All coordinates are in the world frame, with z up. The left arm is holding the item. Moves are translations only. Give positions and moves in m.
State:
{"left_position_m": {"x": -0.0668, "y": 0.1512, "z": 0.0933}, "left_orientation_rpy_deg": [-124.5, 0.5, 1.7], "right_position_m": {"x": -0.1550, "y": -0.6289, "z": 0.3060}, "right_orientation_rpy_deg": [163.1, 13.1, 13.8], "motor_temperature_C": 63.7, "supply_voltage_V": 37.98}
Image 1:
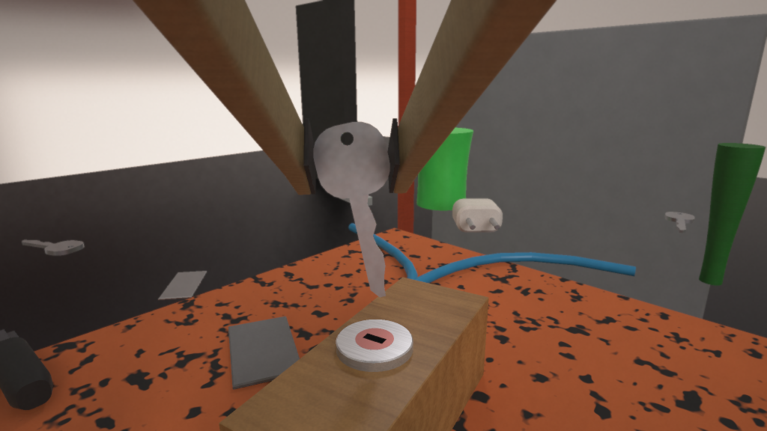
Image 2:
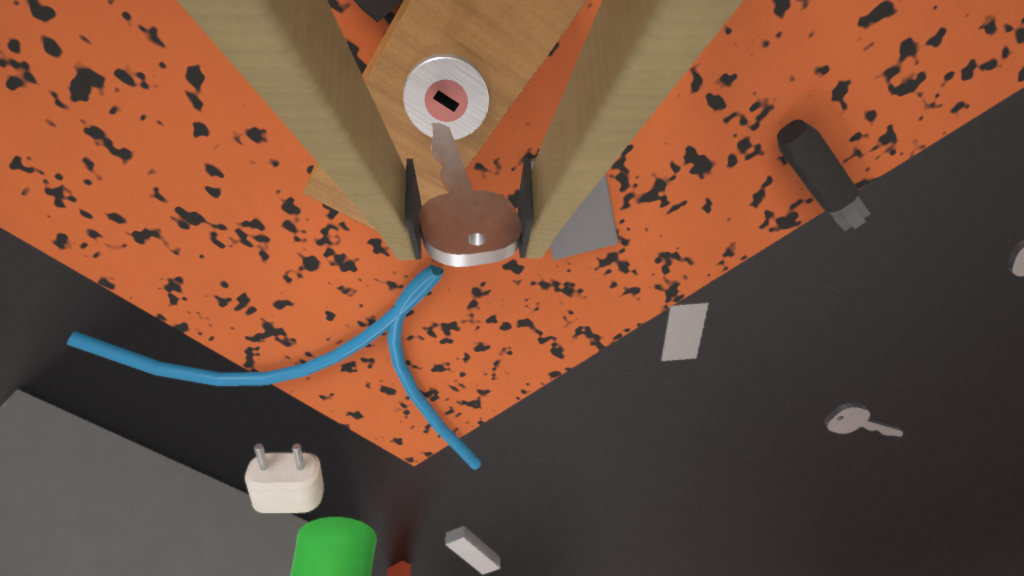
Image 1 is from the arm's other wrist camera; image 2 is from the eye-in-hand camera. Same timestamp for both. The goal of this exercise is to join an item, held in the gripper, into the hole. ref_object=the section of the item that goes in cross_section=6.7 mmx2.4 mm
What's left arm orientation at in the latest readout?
[-124.5, 0.5, 1.7]
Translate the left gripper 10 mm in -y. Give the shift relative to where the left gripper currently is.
{"x": 0.0000, "y": -0.0100, "z": 0.0000}
